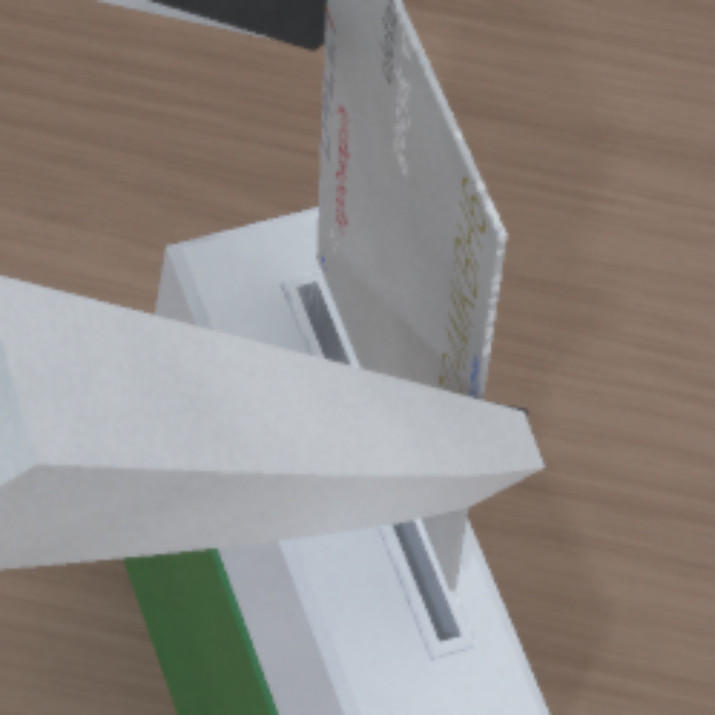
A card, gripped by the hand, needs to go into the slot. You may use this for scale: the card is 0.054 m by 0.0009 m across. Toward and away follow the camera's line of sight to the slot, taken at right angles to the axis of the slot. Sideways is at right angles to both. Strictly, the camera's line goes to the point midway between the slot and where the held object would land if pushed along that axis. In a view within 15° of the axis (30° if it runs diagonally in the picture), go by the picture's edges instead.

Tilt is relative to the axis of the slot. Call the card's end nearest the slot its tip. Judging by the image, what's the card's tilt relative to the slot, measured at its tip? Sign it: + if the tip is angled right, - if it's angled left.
7°
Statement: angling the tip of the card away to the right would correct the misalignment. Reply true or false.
false
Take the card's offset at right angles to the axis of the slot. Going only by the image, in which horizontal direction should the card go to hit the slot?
Rightward
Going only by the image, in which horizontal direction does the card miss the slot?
Leftward
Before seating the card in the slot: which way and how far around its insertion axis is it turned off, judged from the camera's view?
clockwise 2°
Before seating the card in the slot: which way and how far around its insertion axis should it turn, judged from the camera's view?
counterclockwise 2°
